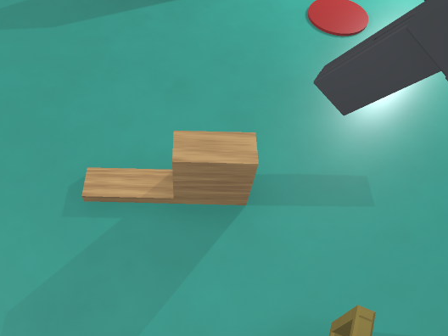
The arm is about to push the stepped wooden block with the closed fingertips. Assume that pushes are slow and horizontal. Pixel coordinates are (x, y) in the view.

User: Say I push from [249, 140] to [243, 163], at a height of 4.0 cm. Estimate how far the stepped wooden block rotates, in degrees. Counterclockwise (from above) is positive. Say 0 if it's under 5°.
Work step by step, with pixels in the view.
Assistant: In the view, it goes mostly down.
The center of mass is at [198, 172]. Projected to the push's height, it's at [199, 168].
The push's line passes right of the center of mass.
Pushing down, right of the center of mass, turns it clockwise.
Answer: -13
